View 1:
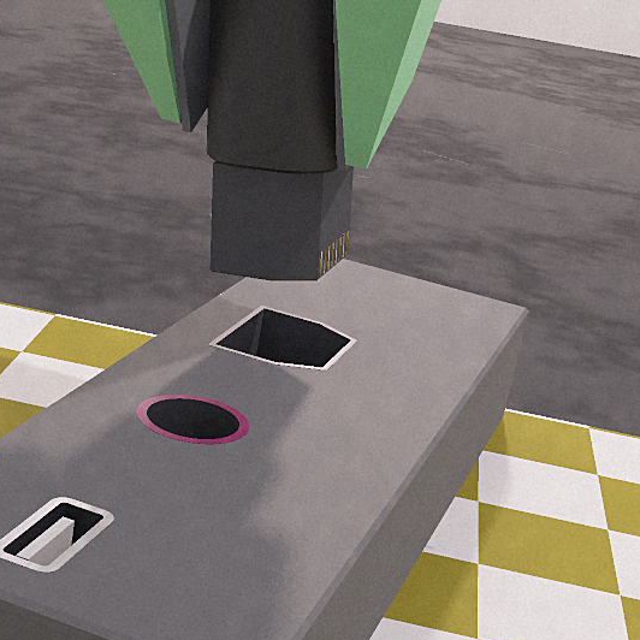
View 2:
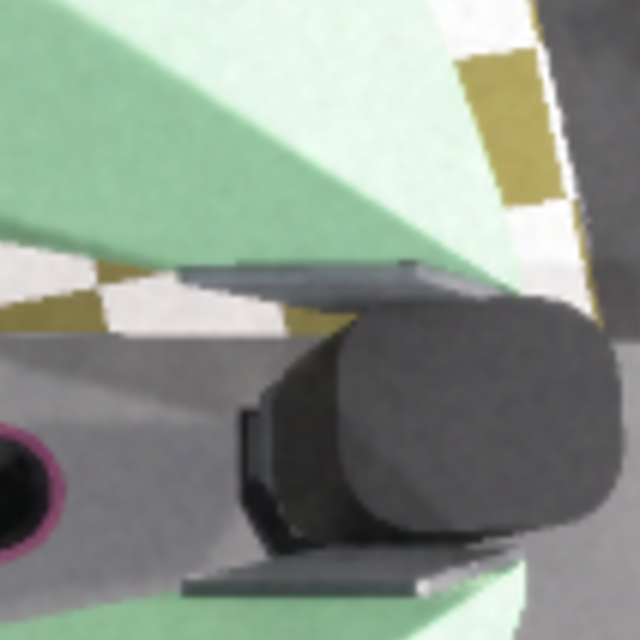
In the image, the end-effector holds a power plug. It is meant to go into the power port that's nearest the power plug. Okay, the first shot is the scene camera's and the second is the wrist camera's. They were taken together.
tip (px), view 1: (284, 261)
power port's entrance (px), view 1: (288, 339)
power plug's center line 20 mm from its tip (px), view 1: (290, 122)
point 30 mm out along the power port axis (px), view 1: (325, 140)
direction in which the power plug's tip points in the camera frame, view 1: [-0.04, 0.94, 0.33]
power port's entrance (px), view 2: (339, 483)
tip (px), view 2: (358, 463)
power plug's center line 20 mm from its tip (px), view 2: (413, 441)
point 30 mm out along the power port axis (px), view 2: (430, 490)
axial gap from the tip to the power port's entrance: 12 mm
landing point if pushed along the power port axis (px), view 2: (326, 462)
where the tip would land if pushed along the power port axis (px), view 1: (270, 337)
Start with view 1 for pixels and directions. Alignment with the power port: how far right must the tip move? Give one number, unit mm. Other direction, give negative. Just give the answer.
3
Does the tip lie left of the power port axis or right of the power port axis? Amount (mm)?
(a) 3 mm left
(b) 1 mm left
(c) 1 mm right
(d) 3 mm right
a
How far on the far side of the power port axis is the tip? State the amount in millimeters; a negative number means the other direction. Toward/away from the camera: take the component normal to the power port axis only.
-1
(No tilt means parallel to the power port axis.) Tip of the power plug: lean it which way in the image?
Left
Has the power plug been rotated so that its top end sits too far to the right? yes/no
no
